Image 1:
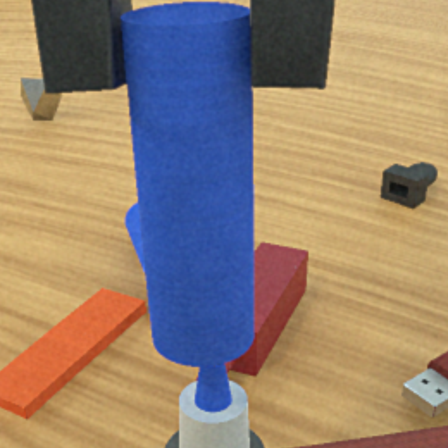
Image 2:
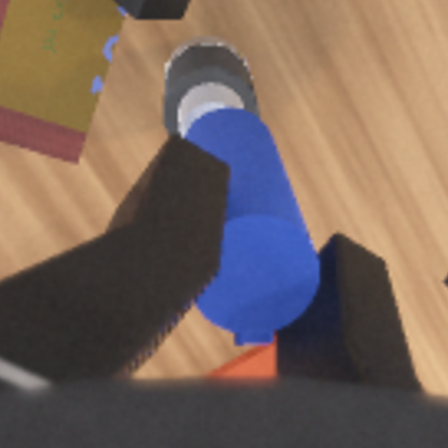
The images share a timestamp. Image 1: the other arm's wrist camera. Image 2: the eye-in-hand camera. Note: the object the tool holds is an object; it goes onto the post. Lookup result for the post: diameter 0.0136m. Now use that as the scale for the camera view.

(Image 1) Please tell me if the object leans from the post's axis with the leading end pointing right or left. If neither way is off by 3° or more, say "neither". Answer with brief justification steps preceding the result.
Leading end at (203, 336)
50 mm back along its center line: (186, 25)
If it were straight, that would be at (192, 24)
The difference has a component of 6.1 px left
At about 7.87 px/mm, that's 6.1 / 7.87 = 0.8 mm
Its back end leans asin(0.8 / 50) = 1° that way, so its leading end points right
So: neither

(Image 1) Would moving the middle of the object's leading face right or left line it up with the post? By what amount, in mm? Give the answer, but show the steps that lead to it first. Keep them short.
Leading end at (203, 336), post at (212, 360)
Gap along the axis ≈ 6.6 mm
Pushed straight on, it lands at (204, 368)
Its miss has a component of 8.4 px left
Scale that way ≈ 5.92 px/mm
Offset = 8.4 / 5.92 = 1.4 mm
So: right, 1.4 mm

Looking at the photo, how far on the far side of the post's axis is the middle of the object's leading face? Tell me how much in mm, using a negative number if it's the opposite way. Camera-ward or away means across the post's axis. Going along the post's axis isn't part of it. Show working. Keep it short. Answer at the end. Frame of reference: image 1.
Image 1: leading end at (203, 336), post at (212, 360)
Image 2: leading end at (228, 152), post at (214, 147)
Let g be the gap along the axis, d the offset away from image 1's camera, and s the offset to the right in image 1
s ≈ -1.4 mm
In image 1 it looks 4.0 mm out along the axis: 0.79 g + 0.61 d = 4.0
In image 2 it looks 1.1 mm out along the axis: 0.3 g + 0.8 d - 0.52 s = 1.1
Solving: g = 6.6 mm, d = -2.0 mm
So: -2.0
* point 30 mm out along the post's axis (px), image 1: (208, 199)
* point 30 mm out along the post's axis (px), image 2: (220, 205)
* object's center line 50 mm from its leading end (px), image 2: (253, 270)
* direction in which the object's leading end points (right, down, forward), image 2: [-0.20, -0.35, 0.91]
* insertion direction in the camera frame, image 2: [-0.18, -0.36, 0.92]
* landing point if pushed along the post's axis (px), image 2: (227, 141)
